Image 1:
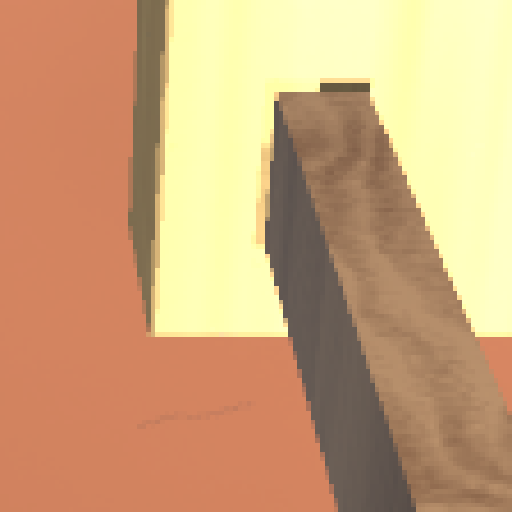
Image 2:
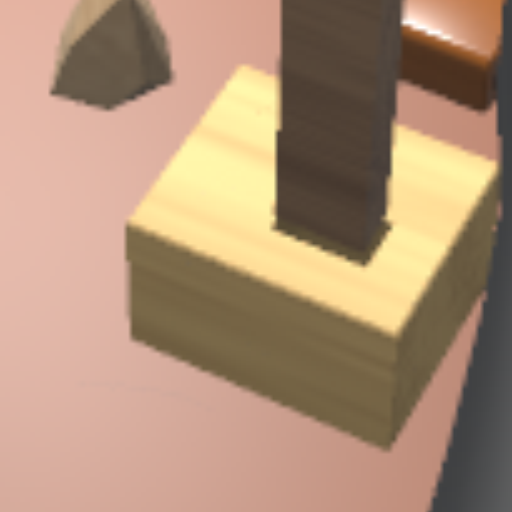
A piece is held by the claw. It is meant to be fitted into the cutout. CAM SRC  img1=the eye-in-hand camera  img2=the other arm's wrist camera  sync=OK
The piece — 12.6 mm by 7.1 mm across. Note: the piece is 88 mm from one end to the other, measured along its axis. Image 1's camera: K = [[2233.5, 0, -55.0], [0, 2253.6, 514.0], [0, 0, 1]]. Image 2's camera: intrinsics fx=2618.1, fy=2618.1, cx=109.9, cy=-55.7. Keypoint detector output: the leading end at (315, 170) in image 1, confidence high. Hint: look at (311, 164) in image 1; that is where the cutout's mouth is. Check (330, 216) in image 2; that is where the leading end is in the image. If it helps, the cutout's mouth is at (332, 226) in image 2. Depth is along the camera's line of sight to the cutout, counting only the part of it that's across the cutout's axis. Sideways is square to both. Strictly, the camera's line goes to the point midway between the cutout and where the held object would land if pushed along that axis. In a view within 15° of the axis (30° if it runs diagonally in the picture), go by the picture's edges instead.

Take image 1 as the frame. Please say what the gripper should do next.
It's lined up and straight, so slide it straight in.
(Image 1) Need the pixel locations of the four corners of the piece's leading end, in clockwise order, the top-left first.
(276, 92), (369, 92), (353, 246), (264, 246)
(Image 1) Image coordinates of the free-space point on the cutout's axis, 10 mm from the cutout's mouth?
(330, 213)
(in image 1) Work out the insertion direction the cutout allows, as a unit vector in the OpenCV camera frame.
[0.00, -0.49, 0.87]
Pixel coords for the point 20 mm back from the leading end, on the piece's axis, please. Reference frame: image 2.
(336, 112)
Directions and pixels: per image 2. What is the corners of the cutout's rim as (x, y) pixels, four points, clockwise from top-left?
(298, 186), (393, 224), (366, 268), (270, 228)
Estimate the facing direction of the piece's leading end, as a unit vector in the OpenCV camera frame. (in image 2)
[0.02, 0.71, 0.71]
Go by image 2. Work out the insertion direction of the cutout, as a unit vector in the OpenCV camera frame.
[0.03, 0.72, 0.70]
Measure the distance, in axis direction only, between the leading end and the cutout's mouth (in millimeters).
1.9
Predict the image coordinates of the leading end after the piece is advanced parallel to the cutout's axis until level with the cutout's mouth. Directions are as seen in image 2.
(330, 225)
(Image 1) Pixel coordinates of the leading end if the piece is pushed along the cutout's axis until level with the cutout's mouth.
(312, 161)
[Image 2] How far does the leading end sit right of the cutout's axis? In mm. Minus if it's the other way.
-0.2
